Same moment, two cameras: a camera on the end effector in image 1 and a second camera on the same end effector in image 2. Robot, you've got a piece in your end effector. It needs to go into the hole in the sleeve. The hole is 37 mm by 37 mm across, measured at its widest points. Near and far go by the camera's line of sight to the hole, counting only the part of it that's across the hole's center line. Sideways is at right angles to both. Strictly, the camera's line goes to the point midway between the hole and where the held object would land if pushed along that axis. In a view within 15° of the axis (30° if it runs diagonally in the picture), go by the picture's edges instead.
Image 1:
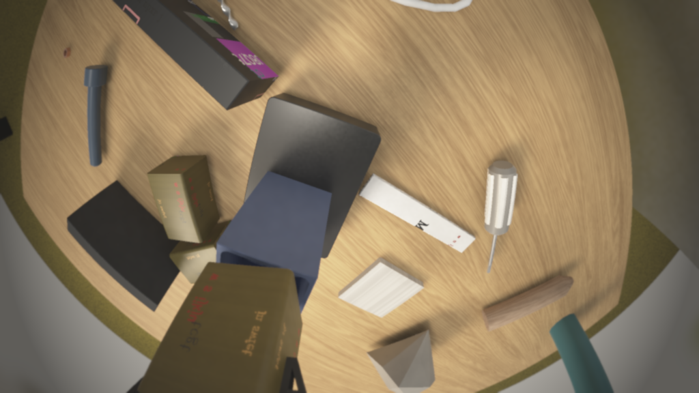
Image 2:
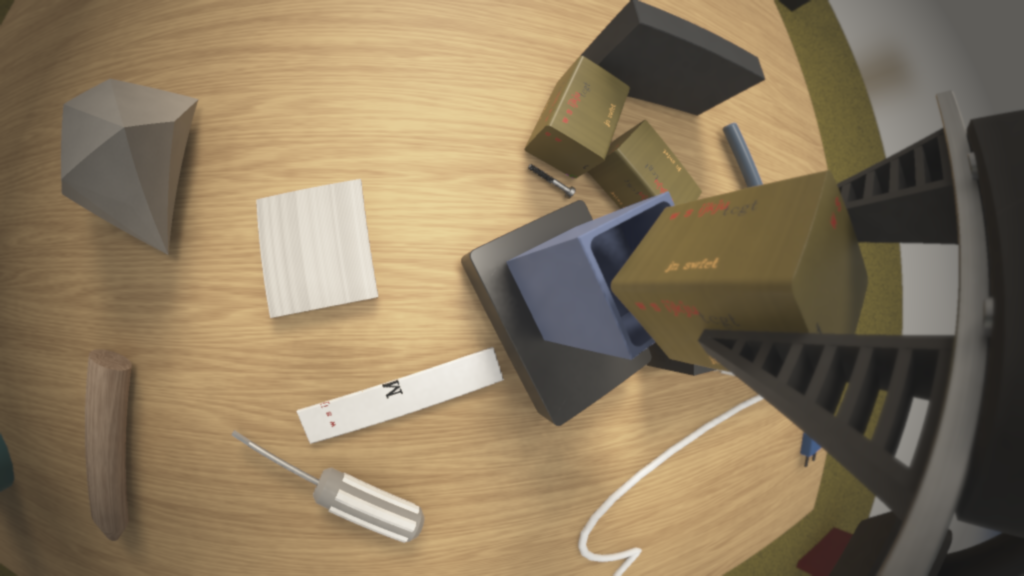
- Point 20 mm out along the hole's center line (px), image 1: [245, 331]

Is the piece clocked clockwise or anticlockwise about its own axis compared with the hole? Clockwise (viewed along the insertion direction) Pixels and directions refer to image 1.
Anticlockwise

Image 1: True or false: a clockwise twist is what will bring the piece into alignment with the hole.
True
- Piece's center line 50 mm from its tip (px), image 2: [821, 282]
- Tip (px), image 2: [672, 283]
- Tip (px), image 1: [256, 297]
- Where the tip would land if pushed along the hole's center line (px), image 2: [659, 284]
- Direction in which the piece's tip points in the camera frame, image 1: [0.00, -0.44, 0.90]
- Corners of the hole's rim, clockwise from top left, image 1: [220, 248], [311, 280], [291, 325], [218, 301]
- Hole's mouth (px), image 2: [654, 270]

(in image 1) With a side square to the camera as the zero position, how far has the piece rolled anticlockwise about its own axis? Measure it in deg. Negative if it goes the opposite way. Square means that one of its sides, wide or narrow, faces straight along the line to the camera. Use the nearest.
+25
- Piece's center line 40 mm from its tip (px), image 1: [226, 388]
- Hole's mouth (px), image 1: [258, 292]
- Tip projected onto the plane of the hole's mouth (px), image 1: [260, 286]

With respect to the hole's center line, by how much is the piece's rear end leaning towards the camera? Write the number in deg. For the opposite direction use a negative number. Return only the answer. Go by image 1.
+3

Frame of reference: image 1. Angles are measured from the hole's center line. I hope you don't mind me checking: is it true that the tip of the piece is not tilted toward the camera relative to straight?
Yes
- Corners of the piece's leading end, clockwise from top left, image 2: [668, 204], [721, 281], [672, 362], [607, 286]
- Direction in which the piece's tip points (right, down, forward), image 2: [-0.33, -0.01, 0.94]
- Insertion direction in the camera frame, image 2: [-0.31, 0.04, 0.95]

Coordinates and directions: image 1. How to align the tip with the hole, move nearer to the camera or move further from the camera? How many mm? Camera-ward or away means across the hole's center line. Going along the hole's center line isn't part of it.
Further, 4.8 mm
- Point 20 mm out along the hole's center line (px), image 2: [698, 265]
